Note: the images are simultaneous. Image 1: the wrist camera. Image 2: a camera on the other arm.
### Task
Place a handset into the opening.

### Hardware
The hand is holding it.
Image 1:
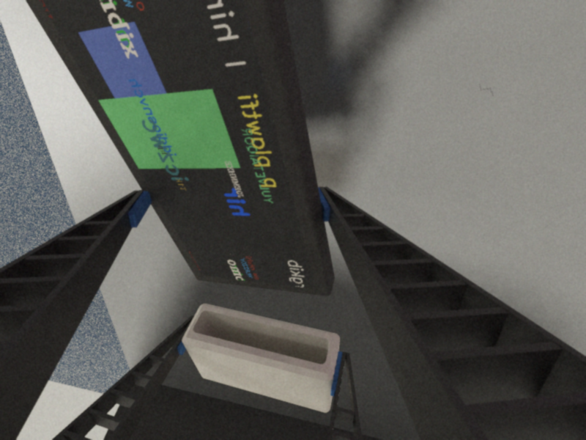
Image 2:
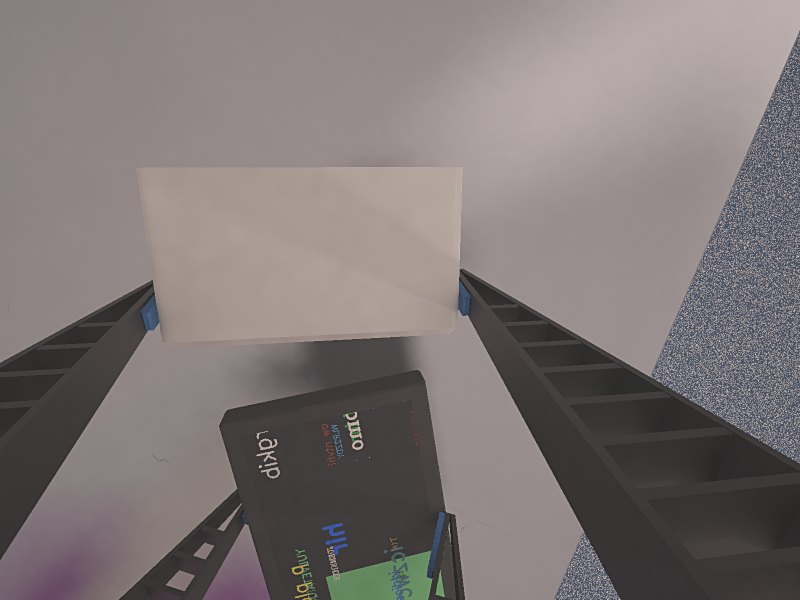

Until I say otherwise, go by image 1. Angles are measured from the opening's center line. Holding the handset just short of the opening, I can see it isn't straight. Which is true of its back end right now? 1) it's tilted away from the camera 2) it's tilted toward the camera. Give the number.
1
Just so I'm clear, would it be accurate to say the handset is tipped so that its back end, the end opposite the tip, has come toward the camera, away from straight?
No
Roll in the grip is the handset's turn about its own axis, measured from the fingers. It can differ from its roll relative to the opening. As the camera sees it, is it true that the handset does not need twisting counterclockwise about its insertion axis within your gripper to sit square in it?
No
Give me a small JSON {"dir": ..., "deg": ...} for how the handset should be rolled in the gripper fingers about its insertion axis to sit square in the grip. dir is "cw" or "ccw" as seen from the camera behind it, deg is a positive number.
{"dir": "ccw", "deg": 23}
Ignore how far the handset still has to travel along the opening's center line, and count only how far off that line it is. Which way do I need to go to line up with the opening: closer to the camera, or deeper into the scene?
Closer to the camera.
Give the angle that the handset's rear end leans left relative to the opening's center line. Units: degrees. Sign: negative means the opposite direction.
8
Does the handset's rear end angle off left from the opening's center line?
yes
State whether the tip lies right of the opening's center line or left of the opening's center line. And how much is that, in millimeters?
right, 7 mm
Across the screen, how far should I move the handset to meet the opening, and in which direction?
7 mm to the left
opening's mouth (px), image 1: [259, 335]
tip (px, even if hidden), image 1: [262, 278]
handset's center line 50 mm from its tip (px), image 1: [226, 190]
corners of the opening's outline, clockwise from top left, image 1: [202, 309], [330, 339], [325, 365], [191, 331]
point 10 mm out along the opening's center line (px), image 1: [257, 324]
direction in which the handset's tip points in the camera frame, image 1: [0.19, 0.73, 0.65]
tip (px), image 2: [324, 395]
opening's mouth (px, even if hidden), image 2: [318, 329]
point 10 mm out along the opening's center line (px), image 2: [320, 363]
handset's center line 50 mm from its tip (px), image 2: [353, 525]
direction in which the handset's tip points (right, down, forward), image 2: [-0.16, -0.95, -0.27]
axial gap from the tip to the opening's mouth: 27 mm
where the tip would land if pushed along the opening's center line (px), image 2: [320, 314]
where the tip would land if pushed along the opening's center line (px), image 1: [268, 311]
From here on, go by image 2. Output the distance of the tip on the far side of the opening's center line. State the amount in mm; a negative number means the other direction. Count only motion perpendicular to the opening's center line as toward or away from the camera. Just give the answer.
13
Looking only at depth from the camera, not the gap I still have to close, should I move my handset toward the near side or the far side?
Toward the near side.
